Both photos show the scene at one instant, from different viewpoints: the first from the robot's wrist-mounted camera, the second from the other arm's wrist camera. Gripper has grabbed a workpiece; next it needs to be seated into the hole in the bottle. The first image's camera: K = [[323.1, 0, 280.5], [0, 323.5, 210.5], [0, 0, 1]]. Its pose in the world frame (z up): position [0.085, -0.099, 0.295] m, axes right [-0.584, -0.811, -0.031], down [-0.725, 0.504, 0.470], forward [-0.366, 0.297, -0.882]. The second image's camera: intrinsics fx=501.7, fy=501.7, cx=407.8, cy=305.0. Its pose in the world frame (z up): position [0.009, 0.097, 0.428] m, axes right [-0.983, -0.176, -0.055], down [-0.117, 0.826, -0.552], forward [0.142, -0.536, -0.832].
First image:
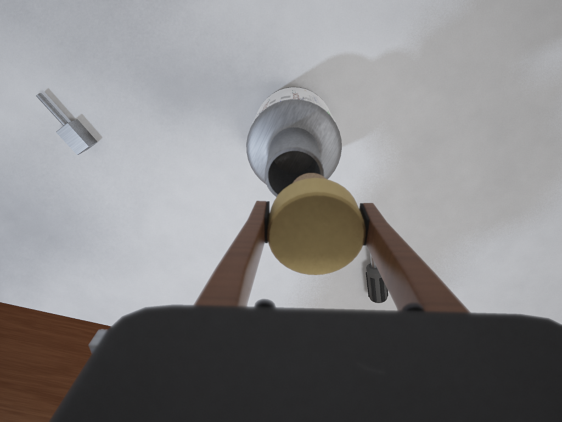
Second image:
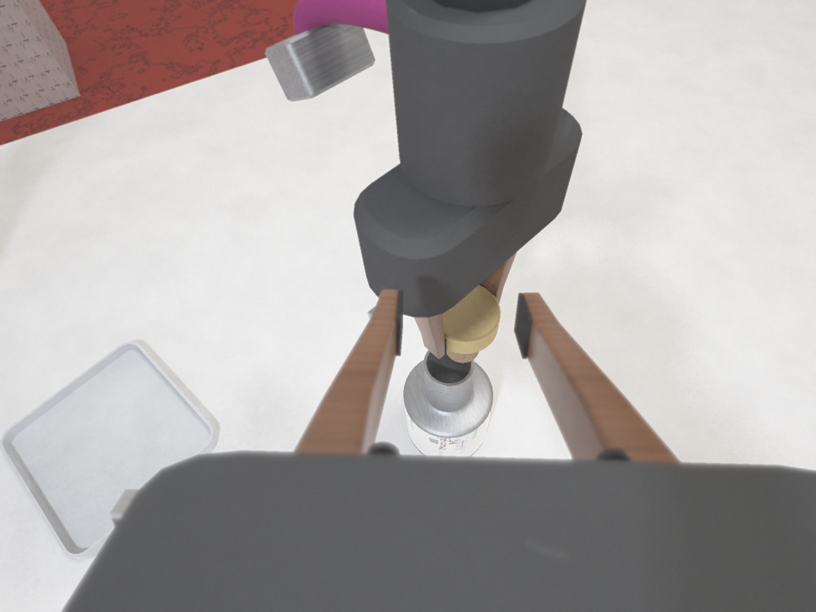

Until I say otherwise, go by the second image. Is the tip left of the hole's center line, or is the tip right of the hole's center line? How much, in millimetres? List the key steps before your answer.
Tip at (462, 347), hole at (448, 362)
Gap along the axis ≈ 14.5 mm
Pushed straight in, it lands at (461, 357)
Its miss has a component of 12.6 px right
Scale that way ≈ 1.46 px/mm
Offset = 12.6 / 1.46 = 8.6 mm
Final answer: Right, 8.6 mm
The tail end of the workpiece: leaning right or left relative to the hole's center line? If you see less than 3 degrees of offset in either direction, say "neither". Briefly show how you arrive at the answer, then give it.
Tip at (462, 347)
30 mm back along its center line: (464, 324)
If it were straight, that would be at (464, 324)
The difference has a component of 0.0 px right
At about 1.63 px/mm, that's 0.0 / 1.63 = 0.0 mm
Its tail end leans asin(0.0 / 30) = 0° that way
Final answer: neither
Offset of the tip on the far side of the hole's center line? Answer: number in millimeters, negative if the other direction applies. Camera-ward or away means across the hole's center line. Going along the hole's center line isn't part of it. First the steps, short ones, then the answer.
The second image: tip at (462, 347), hole at (448, 362)
The first image: tip at (310, 192), hole at (294, 176)
Let g be the gap along the axis, d the offset away from the second image's camera, and s the offset to the right in the second image
s ≈ 8.6 mm
In the second image it looks 10.5 mm out along the axis: 0.45 g + 0.89 d - 0.02 s = 10.5
In the first image it looks 9.0 mm out along the axis: 0.37 g - 0.58 d + 0.73 s = 9.0
Solving: g = 14.6 mm, d = 4.6 mm
Final answer: 4.6
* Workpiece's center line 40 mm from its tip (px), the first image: (315, 230)
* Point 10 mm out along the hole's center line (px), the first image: (294, 183)
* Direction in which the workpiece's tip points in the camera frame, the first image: [0.03, -0.47, 0.88]
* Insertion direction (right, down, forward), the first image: [0.03, -0.47, 0.88]
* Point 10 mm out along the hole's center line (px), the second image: (448, 355)
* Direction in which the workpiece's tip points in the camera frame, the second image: [0.06, 0.55, 0.83]
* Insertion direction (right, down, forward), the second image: [0.06, 0.55, 0.83]
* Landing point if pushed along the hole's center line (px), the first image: (309, 182)
